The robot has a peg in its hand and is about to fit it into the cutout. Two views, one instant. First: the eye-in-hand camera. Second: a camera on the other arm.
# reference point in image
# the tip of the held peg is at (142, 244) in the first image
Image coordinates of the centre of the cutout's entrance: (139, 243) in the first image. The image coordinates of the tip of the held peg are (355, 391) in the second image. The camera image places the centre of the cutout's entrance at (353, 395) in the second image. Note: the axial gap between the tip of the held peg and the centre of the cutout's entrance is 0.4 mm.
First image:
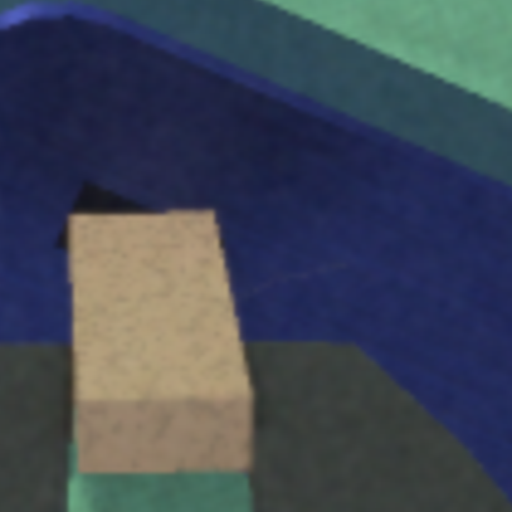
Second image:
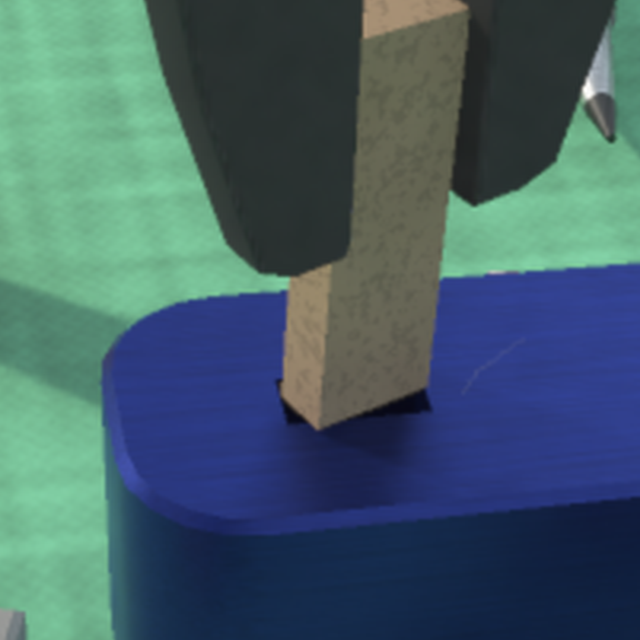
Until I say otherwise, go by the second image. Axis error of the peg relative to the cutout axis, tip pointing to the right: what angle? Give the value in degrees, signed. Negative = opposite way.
-2
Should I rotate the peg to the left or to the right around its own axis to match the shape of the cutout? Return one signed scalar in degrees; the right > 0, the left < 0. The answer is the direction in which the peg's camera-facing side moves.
-25
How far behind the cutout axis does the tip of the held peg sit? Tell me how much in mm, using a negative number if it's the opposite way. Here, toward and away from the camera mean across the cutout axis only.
0
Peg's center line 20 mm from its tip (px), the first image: (153, 342)
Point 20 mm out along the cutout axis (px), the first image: (140, 340)
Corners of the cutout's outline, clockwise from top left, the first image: (85, 180), (226, 241), (193, 306), (54, 246)
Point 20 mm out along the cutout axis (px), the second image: (363, 195)
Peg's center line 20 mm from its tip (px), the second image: (373, 188)
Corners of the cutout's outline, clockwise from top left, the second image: (274, 379), (417, 366), (433, 411), (287, 425)
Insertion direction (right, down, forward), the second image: [-0.09, 0.75, 0.65]
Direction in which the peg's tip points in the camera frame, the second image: [-0.12, 0.77, 0.63]
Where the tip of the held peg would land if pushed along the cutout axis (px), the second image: (355, 394)
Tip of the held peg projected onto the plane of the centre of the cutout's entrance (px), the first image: (142, 243)
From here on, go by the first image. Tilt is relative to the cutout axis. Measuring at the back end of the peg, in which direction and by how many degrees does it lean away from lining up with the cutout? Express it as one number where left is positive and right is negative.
-2°
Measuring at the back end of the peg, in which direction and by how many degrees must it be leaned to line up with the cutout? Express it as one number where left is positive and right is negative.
+2°
